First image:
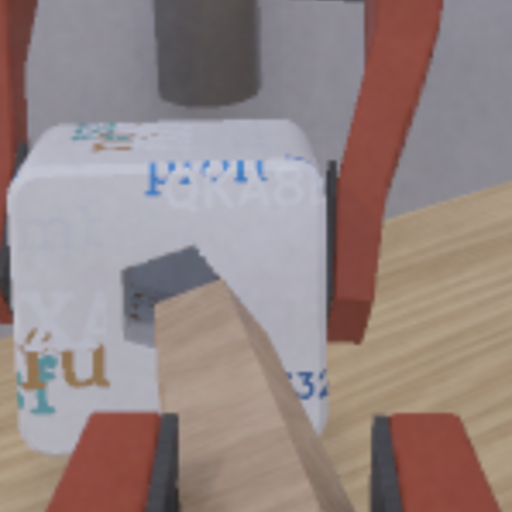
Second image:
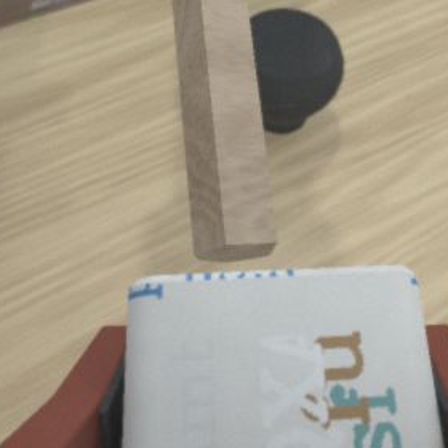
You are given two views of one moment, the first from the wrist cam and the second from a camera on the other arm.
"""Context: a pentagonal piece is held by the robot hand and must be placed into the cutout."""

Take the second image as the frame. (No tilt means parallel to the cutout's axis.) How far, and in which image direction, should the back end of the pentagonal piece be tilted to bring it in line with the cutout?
3.7° to the right

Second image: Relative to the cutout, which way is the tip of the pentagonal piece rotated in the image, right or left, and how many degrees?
Right, 3.7 degrees

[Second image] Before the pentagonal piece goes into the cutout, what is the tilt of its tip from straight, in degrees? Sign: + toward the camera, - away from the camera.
-7.3°

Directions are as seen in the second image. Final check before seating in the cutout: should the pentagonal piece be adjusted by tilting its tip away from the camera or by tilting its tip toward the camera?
It should be adjusted by tilting its tip 7.3° toward the camera.

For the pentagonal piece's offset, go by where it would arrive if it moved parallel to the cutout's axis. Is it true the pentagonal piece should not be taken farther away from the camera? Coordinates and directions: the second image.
Yes

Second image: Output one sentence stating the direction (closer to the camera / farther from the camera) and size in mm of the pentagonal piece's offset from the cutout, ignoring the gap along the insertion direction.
The pentagonal piece is 1.5 mm farther from the camera.

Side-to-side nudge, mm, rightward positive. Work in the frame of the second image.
4.6 mm
